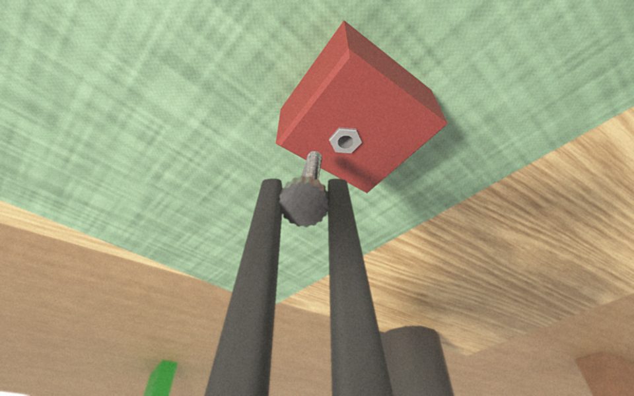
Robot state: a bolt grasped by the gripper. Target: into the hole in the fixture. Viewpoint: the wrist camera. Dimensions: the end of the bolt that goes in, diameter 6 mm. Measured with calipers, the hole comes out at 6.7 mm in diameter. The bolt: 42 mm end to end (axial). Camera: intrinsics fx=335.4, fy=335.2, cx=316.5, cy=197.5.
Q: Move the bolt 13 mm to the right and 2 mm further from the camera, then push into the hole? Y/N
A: No. Tilt the bolt's tail end 3° to the right and 21° further from the camera, pivoting on its leading end. Then make that move, and push it straight in.
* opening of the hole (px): [345, 142]
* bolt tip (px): [314, 157]
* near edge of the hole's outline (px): [345, 135]
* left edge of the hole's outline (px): [337, 142]
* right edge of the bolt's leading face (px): [322, 157]
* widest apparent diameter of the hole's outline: 16 px
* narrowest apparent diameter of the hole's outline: 13 px
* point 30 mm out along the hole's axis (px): [350, 192]
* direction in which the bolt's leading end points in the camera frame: [0.07, -0.43, 0.90]
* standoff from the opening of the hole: 12 mm
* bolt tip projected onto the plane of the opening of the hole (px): [314, 140]
